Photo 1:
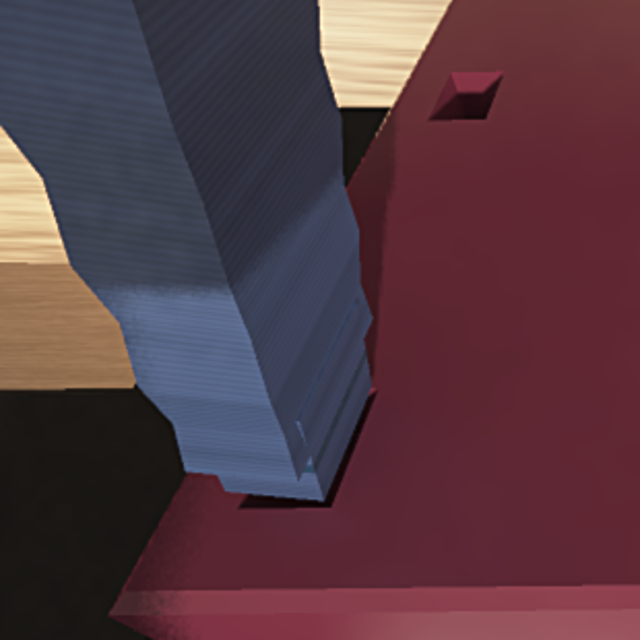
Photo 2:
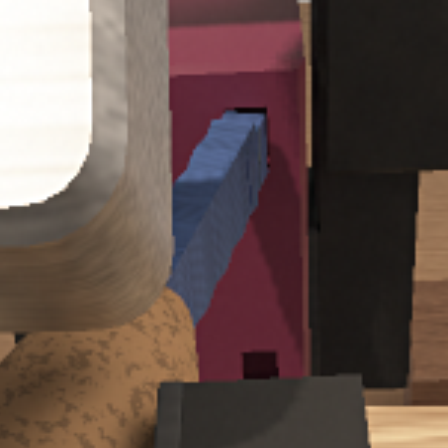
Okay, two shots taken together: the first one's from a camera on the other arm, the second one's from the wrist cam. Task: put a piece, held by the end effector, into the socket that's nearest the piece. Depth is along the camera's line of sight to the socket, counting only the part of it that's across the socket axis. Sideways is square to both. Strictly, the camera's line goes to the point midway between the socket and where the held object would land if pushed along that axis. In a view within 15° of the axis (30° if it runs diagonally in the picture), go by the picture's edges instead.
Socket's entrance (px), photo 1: (312, 444)
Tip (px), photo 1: (305, 438)
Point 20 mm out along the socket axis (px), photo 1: (62, 161)
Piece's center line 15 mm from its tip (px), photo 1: (244, 245)
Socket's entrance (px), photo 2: (247, 138)
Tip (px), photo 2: (247, 141)
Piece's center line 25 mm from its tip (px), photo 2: (181, 263)
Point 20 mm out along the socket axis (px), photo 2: (248, 227)
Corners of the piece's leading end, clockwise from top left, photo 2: (226, 110), (265, 113), (268, 170), (230, 168)
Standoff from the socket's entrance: 1 mm
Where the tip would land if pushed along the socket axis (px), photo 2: (247, 138)
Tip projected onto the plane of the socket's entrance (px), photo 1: (311, 445)
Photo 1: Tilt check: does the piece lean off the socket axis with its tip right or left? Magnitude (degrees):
Left, 10.4°
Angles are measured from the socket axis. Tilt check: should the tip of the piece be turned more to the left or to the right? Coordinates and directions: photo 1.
right
